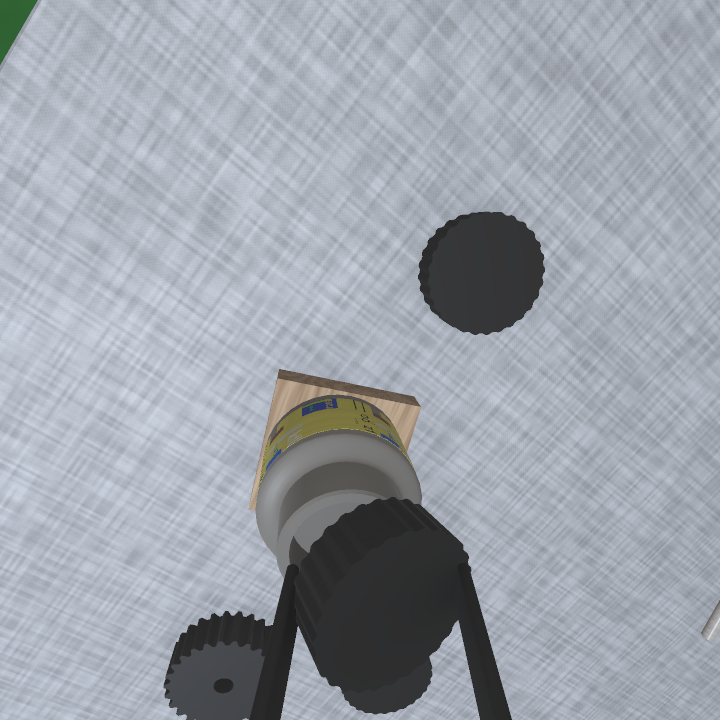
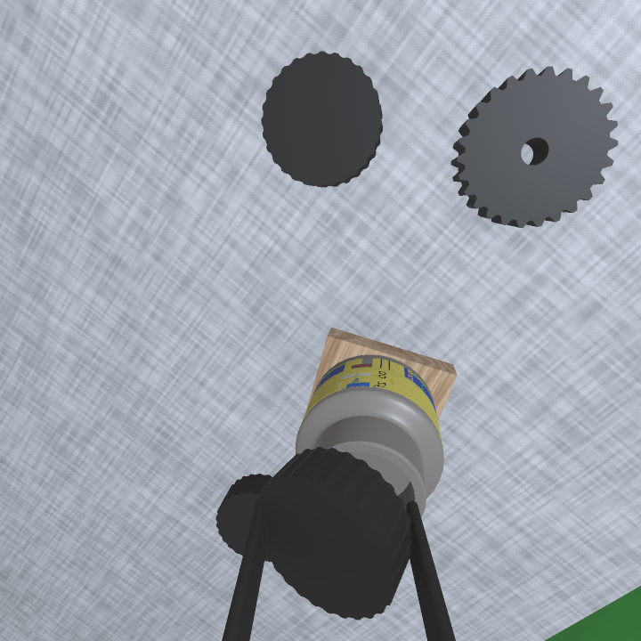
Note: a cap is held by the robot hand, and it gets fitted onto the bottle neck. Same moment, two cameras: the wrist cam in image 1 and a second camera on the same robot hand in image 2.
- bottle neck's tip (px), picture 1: [346, 551]
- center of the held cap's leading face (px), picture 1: [371, 572]
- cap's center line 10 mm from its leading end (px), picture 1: [389, 598]
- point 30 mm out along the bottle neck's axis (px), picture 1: [358, 645]
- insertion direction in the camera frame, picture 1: [-0.14, -0.28, 0.95]
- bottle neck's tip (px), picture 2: [363, 495]
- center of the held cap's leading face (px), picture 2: [342, 513]
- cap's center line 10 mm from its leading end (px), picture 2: [326, 536]
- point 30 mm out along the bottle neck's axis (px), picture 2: [354, 580]
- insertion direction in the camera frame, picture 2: [0.16, -0.29, 0.94]
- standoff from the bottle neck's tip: 8.6 mm
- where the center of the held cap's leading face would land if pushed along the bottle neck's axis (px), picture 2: [345, 493]
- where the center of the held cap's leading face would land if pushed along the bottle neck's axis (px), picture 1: [366, 550]

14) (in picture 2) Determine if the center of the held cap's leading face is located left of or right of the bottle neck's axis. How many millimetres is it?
5.9 mm left

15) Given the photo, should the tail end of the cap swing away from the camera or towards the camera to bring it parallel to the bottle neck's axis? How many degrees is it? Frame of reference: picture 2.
2 degrees towards

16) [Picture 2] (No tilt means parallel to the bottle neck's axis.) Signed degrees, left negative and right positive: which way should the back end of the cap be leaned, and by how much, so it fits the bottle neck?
+20°

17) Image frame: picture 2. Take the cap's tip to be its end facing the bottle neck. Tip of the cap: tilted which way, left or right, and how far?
20° to the right

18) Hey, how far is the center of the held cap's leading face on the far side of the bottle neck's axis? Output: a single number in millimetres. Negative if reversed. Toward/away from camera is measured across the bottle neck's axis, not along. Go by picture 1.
1.0

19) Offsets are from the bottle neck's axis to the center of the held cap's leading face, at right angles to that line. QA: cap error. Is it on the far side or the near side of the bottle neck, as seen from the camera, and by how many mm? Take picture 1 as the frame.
Far side, 1.0 mm
